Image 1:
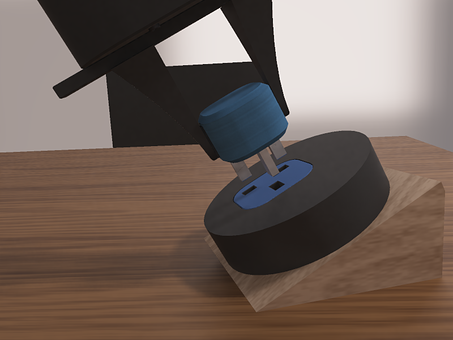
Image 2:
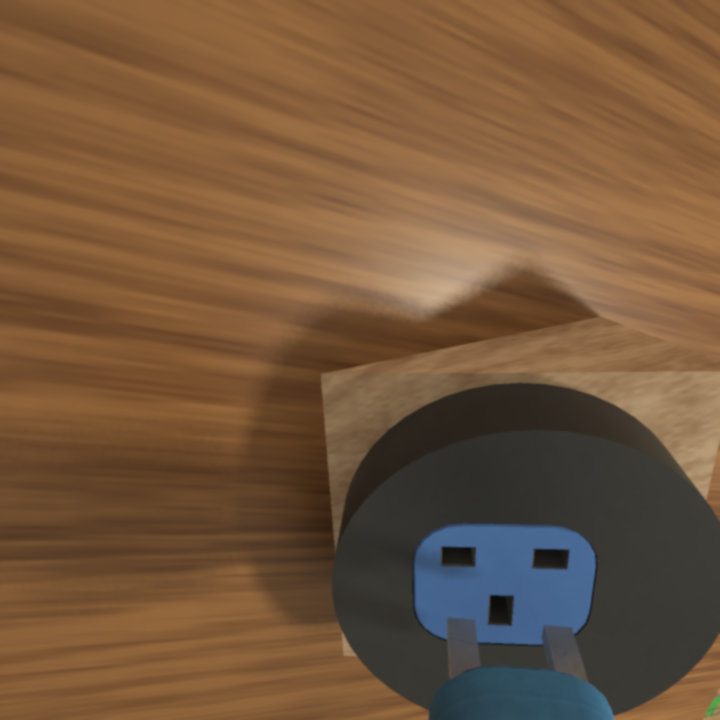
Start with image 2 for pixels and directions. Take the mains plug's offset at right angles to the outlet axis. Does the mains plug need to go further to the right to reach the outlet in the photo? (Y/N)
Y
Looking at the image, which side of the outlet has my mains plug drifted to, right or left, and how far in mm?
Left, 2 mm
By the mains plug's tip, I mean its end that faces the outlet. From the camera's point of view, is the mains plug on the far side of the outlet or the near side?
The far side
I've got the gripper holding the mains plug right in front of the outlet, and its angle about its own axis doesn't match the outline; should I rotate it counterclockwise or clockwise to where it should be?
Rotate it 3° counterclockwise.
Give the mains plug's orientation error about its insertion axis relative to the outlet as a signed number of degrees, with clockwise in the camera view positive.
3°
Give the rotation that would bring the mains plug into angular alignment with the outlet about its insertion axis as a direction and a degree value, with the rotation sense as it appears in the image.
anticlockwise 3 deg
